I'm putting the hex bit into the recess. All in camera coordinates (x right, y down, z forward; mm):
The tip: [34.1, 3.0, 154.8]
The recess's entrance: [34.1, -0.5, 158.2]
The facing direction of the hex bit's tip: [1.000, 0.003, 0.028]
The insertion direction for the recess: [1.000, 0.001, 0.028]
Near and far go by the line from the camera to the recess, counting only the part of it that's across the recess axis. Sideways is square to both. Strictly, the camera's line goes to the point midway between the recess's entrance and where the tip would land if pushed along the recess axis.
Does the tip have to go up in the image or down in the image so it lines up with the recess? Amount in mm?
Up, 3.5 mm
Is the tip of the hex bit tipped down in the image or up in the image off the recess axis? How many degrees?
0 degrees
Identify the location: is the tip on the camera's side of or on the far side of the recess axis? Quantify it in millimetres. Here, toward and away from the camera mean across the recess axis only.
Camera's side, 3.4 mm
